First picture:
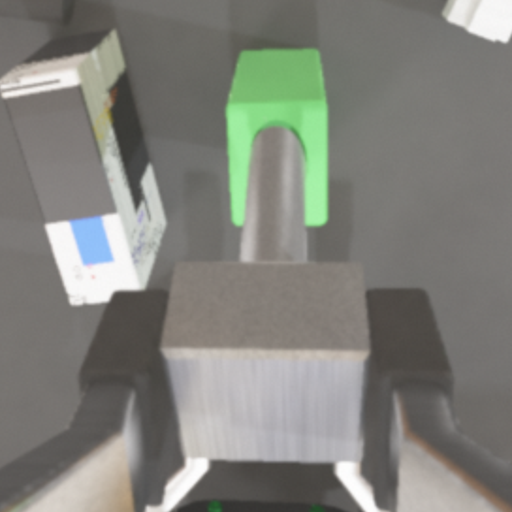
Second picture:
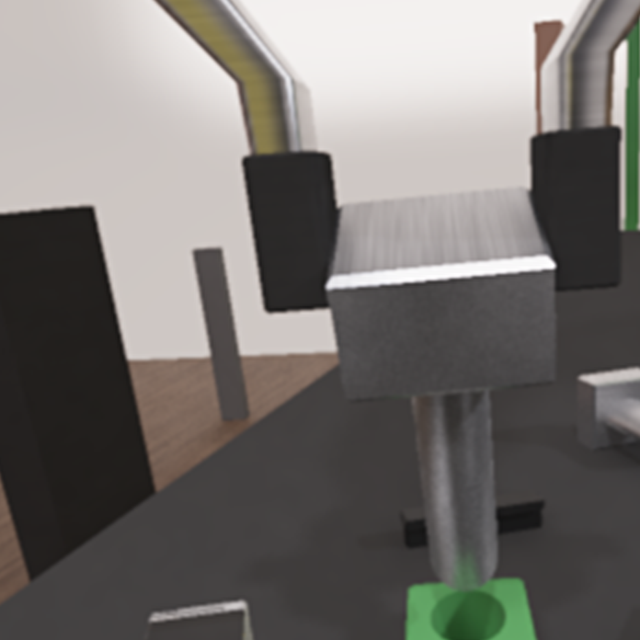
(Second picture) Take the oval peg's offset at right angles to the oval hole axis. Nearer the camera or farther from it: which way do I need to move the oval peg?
Nearer the camera.

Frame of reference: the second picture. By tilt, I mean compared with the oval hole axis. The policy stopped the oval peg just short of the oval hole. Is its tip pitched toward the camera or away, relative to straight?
Its tip is pitched away from the camera.

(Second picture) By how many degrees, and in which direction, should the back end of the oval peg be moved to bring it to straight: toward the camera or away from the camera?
17°, away from the camera

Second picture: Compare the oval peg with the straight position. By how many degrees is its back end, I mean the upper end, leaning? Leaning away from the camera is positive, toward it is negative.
-17°
